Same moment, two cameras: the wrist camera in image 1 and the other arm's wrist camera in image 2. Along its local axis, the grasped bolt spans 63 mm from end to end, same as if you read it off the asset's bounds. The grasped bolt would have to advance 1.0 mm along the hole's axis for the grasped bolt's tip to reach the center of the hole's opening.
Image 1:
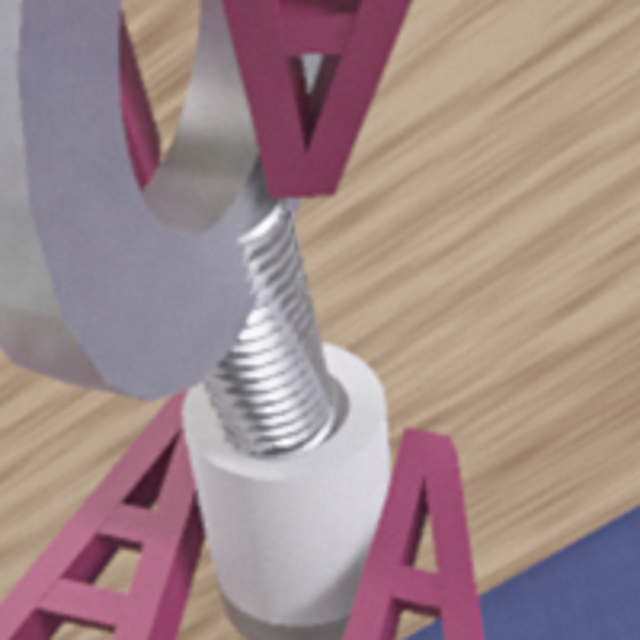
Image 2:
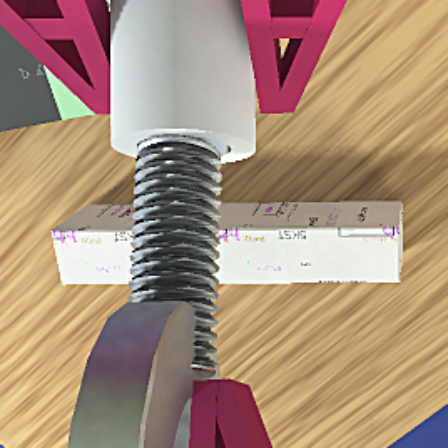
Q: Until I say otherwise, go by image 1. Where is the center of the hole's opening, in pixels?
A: (284, 406)

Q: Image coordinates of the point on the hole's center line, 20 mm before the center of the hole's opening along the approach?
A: (258, 213)

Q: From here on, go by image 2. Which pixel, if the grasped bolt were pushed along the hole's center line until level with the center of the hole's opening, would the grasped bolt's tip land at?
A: (179, 143)

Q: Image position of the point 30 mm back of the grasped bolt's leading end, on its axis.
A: (169, 408)

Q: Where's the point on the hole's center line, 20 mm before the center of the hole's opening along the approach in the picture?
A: (186, 315)

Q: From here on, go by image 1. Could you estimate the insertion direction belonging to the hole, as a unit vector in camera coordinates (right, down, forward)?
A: [-0.07, 0.63, 0.77]

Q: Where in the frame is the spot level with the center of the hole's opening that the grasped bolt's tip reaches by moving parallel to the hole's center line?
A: (278, 423)

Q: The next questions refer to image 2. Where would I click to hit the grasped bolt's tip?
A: (179, 152)

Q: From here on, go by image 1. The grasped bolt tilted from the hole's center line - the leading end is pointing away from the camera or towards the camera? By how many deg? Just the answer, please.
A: away, 10°

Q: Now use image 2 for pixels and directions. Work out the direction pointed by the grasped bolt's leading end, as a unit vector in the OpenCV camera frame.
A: [-0.02, -0.97, 0.22]

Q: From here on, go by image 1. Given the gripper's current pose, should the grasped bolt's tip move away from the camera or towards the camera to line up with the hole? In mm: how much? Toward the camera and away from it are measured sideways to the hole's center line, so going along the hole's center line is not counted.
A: away, 2 mm

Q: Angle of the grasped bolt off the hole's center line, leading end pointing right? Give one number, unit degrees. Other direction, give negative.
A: 4

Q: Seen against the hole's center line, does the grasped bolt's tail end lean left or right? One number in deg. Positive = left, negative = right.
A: 4

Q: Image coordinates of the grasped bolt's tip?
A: (276, 415)

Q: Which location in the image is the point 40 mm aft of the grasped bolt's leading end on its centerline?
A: (168, 34)

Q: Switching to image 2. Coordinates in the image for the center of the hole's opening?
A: (184, 148)

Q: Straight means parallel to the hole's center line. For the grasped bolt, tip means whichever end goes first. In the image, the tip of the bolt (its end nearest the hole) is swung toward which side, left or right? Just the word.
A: right
